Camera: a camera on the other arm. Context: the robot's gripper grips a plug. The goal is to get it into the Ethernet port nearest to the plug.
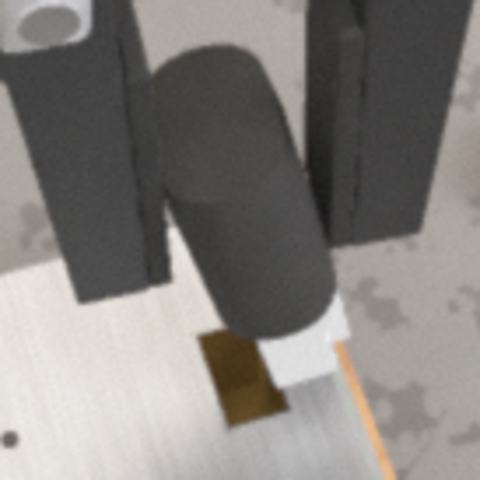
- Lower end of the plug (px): (295, 333)
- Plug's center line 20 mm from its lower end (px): (258, 240)
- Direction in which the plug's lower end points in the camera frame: [0.20, 0.40, 0.90]
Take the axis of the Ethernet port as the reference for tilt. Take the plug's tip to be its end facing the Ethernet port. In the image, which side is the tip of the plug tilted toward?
Right
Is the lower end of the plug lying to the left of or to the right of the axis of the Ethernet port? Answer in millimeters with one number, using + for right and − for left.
5.8
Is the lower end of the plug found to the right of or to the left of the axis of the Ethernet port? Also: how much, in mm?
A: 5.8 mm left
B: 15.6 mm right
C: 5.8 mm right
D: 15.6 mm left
C
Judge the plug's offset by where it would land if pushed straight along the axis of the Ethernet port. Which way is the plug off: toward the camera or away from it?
Away from the camera, 1.8 mm.
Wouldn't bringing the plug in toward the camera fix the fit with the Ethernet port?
Yes
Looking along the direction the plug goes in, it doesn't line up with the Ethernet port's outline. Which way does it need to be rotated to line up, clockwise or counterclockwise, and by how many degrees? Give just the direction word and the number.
counterclockwise 4.3
